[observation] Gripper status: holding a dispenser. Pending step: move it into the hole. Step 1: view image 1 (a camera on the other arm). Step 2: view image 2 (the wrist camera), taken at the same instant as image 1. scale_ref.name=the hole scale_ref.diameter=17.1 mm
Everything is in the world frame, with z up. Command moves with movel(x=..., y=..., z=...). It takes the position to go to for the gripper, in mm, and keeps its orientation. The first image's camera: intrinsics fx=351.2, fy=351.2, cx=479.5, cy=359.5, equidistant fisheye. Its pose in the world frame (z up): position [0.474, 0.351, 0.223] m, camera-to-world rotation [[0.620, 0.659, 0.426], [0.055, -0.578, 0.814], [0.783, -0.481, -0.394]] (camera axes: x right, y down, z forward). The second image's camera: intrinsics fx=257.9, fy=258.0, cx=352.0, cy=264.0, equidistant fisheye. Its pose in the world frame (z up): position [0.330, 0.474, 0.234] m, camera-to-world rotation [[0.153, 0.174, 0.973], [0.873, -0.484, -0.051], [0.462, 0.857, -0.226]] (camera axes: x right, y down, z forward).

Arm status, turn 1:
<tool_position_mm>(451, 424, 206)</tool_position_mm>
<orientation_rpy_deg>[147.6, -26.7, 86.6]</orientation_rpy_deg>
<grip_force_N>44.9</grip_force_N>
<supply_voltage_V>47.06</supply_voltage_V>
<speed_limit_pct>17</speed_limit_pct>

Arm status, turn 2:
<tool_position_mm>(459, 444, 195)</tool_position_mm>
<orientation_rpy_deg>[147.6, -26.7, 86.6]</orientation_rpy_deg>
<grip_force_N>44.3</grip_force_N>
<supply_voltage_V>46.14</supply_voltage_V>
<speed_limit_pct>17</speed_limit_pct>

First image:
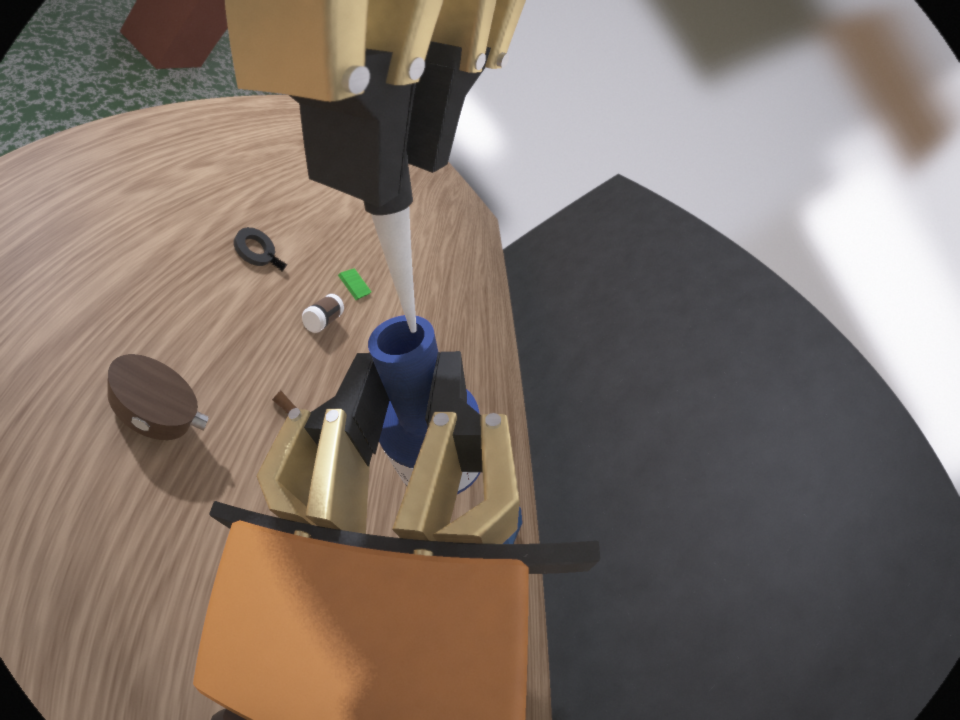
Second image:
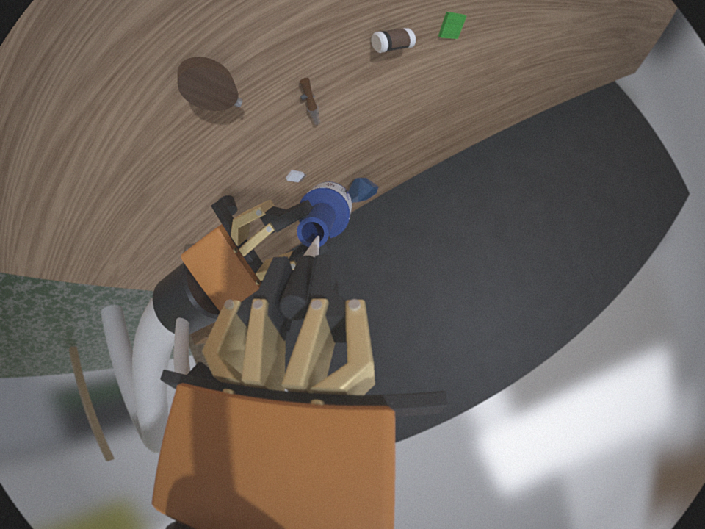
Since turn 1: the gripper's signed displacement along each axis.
(8, 20, -11)
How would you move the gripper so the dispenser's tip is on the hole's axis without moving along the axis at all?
movel(x=457, y=442, z=191)
